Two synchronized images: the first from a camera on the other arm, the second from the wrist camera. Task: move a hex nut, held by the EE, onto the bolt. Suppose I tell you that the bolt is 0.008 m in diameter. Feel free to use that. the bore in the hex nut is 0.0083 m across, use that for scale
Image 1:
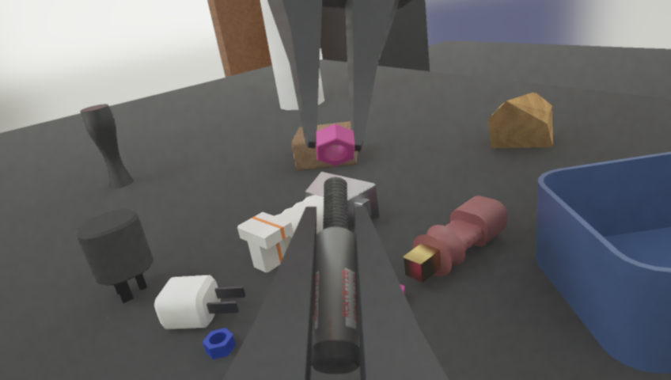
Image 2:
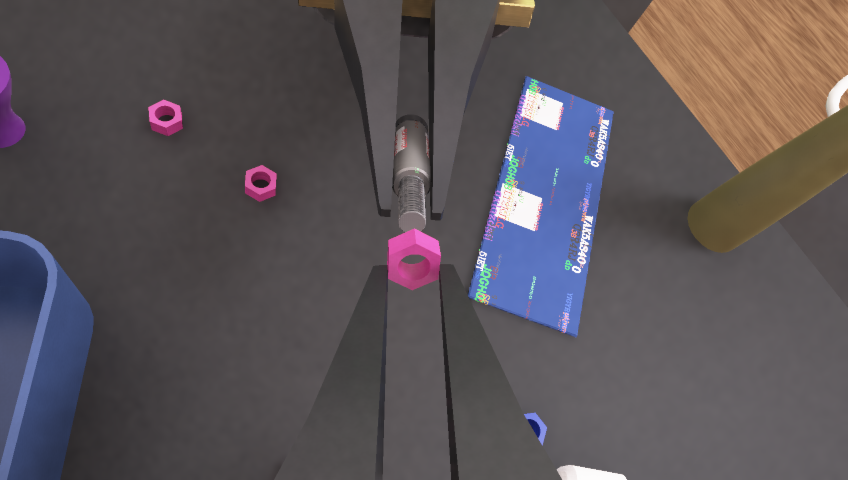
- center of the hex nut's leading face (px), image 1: (335, 153)
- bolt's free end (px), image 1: (335, 183)
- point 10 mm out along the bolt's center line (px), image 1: (335, 160)
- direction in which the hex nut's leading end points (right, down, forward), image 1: [0.05, 0.80, -0.59]
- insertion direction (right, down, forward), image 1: [0.00, 0.80, -0.60]
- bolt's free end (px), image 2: (412, 223)
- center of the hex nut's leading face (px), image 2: (412, 251)
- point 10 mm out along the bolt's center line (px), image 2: (412, 244)
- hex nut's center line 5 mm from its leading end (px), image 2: (413, 263)
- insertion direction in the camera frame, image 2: [-0.02, -0.58, 0.81]
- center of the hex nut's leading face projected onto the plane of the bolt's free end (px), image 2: (412, 222)
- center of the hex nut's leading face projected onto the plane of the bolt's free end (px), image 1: (335, 183)
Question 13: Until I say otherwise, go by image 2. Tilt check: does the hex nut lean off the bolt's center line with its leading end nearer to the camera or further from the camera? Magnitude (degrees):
0°
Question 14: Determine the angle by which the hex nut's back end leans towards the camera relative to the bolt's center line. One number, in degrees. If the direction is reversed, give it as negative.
0
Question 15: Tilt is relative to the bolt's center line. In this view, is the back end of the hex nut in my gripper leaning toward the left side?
No
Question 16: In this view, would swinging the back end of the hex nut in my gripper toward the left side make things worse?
No
